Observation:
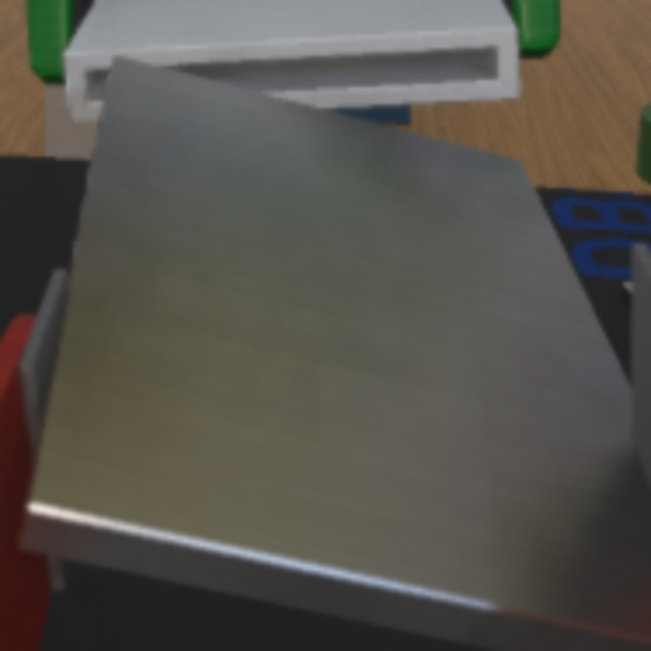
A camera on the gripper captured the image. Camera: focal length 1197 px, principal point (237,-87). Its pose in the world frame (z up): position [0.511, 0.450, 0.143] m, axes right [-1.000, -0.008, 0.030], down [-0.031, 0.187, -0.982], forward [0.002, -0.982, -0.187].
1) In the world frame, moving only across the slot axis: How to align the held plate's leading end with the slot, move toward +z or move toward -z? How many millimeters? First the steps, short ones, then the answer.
Move to the right ≈ -3.7 mm, along [-1.00, 0.05, 0.04]
Move further from the camera ≈ -3.4 mm, along [-0.04, -0.03, -1.00]
z: -3.7 × 0.04 + -3.4 × -1.0 = 3.3 mm
=> 3.3 mm +z
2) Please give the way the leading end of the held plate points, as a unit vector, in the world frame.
[0.03, -0.99, 0.12]
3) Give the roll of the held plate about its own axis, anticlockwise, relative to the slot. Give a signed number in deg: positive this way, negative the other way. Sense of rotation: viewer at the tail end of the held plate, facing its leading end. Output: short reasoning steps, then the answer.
Across its leading end, its midline runs from (110,67) to (515,172)
Matched to the slot, that would run from (104,138) to (528,103)
So it's rolled about 21° clockwise
=> -21
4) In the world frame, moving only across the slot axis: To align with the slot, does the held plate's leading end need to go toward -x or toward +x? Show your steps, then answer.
Move to the right ≈ -3.7 mm, along [-1.00, 0.05, 0.04]
Move further from the camera ≈ -3.4 mm, along [-0.04, -0.03, -1.00]
x: -3.7 × -1.0 + -3.4 × -0.04 = 3.8 mm
=> +x
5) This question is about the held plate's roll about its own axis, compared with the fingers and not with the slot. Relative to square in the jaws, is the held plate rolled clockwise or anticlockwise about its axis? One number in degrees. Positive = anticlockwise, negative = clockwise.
-21
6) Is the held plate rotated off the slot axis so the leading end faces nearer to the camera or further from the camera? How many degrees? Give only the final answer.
5 degrees nearer
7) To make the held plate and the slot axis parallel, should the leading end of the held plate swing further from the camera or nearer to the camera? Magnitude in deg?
5 degrees further
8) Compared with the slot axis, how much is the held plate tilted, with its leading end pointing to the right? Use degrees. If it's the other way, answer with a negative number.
-4
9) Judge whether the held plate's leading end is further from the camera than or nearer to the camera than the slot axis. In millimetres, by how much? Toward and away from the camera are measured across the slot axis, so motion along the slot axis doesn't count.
3.4 mm further
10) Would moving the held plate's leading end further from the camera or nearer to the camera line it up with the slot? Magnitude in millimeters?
3.4 mm nearer
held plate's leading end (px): (316,120)
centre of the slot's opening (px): (289,76)
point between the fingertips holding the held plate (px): (351,361)
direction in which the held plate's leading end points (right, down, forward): [-0.02, -0.31, 0.95]
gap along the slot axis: 7.7 mm
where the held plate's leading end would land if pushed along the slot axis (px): (315,99)
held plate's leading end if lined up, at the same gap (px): (289,96)
